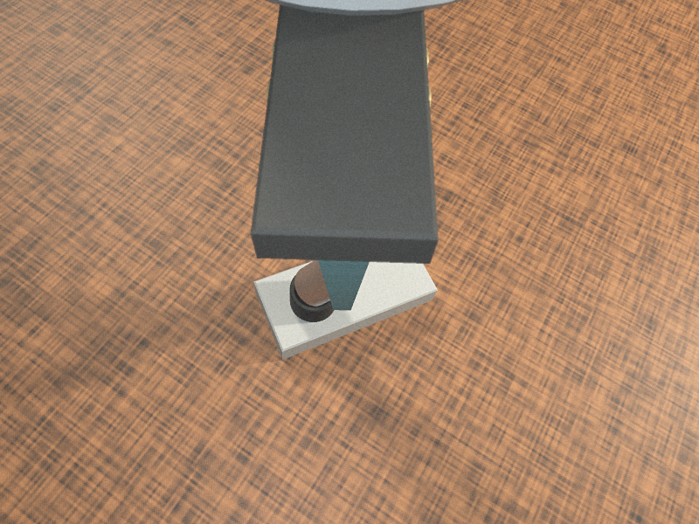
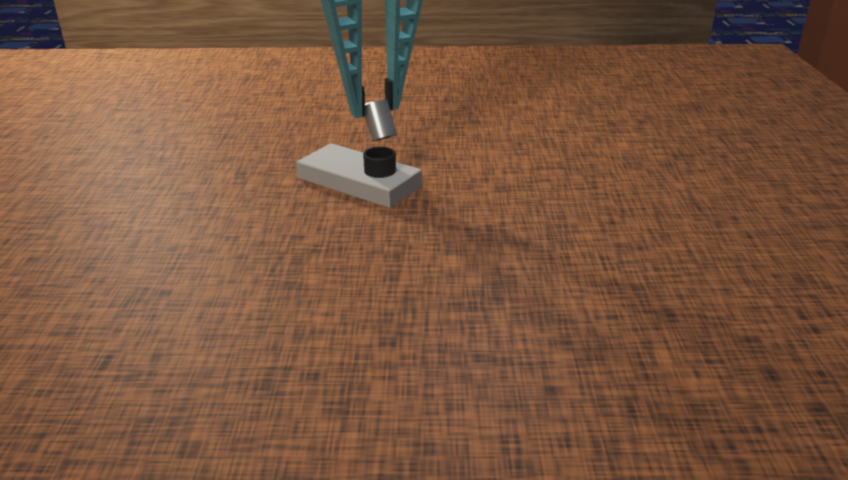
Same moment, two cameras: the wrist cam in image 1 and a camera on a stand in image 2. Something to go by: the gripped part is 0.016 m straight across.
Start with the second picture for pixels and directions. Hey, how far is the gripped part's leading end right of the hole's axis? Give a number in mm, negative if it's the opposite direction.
3.2
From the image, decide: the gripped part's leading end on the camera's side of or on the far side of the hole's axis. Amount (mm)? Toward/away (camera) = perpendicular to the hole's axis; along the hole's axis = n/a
0.5 mm to the far side
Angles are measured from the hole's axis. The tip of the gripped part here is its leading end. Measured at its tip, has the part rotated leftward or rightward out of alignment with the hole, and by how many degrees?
Rightward, 13°
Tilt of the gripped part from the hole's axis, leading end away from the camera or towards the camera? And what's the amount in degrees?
30° towards
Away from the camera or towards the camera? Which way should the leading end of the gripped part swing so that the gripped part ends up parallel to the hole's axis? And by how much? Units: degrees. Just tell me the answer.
30° away
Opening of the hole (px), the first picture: (314, 288)
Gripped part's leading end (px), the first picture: (312, 286)
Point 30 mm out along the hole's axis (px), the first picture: (317, 253)
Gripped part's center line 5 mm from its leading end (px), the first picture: (319, 281)
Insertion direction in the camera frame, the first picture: [-0.10, 0.46, 0.88]
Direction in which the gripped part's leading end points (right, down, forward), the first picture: [-0.61, 0.34, 0.71]
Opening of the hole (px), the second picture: (379, 152)
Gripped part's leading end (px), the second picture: (384, 138)
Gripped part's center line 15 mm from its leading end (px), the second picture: (377, 113)
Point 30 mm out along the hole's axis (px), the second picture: (377, 105)
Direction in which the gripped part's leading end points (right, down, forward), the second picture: [0.27, 0.96, 0.04]
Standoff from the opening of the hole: 9.3 mm
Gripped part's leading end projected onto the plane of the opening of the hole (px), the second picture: (384, 152)
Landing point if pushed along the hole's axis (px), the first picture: (311, 295)
